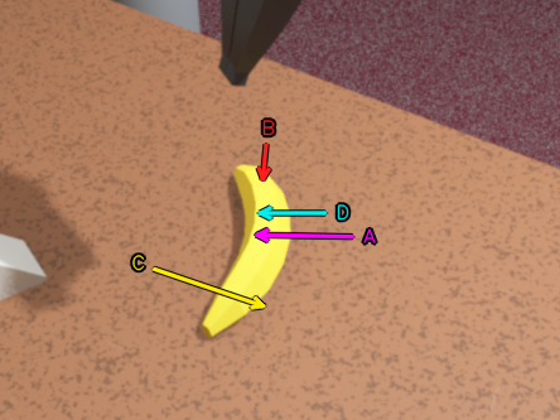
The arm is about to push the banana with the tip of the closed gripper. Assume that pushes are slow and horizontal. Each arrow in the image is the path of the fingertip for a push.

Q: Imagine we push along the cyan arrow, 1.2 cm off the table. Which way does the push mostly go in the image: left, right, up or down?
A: left

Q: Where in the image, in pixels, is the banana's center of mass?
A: [257, 237]

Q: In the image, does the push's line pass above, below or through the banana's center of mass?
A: Above it

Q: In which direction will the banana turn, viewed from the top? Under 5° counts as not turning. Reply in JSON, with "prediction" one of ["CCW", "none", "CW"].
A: {"prediction": "CCW"}
